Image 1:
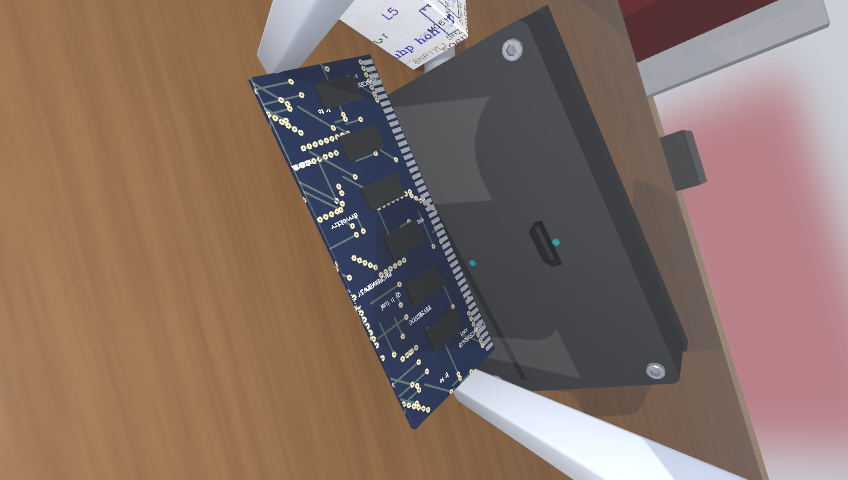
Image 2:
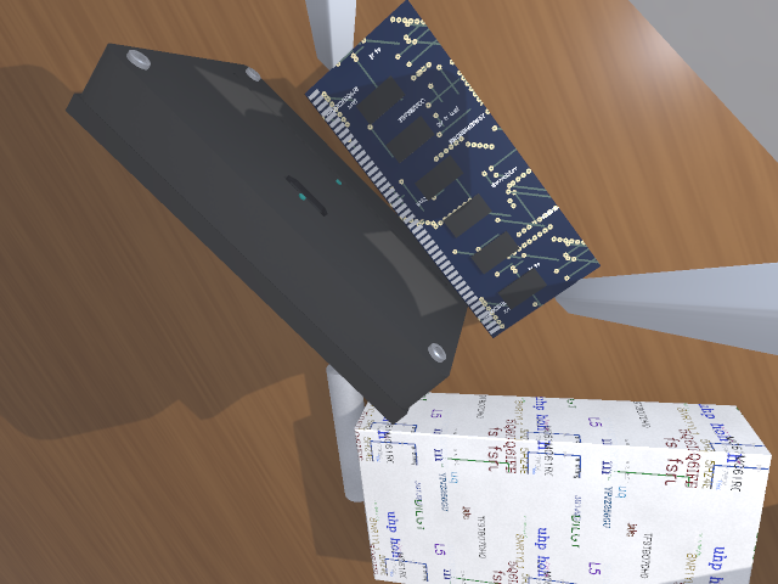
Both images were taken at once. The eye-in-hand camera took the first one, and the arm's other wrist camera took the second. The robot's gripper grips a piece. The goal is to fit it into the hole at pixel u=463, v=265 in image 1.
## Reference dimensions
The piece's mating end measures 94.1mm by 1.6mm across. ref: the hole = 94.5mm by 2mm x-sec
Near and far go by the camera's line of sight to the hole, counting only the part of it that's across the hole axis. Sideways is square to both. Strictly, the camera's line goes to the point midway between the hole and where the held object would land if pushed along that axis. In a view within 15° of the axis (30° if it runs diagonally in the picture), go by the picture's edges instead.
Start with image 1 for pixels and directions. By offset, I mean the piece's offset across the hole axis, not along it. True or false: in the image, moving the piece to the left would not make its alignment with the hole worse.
False

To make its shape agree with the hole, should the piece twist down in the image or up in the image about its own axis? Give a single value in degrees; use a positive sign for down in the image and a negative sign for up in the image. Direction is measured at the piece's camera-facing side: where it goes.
0.0

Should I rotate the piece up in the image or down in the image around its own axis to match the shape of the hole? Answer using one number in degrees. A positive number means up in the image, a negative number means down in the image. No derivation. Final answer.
0.0

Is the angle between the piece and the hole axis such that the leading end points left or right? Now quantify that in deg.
Right, 10.3°

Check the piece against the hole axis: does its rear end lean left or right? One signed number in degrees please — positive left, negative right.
10.3

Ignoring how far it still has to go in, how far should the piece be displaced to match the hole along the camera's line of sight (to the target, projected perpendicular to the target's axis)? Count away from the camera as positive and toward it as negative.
+14.0 mm

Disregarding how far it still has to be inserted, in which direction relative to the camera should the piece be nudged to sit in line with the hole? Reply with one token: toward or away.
away
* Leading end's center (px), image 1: (434, 209)
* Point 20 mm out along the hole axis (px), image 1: (435, 300)
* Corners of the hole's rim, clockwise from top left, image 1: (393, 139), (398, 137), (524, 375), (519, 375)
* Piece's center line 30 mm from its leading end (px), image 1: (362, 250)
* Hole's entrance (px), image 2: (342, 181)
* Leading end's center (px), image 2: (401, 220)
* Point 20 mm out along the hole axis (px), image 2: (383, 133)
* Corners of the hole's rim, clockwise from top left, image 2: (236, 77), (240, 77), (442, 279), (441, 281)
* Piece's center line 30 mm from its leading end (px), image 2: (482, 157)
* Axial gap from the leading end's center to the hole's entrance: 6.3 mm
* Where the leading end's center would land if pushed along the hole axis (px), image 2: (388, 234)
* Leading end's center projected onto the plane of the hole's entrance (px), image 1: (443, 200)

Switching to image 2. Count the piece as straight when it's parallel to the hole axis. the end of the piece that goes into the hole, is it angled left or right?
left

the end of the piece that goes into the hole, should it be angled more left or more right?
right
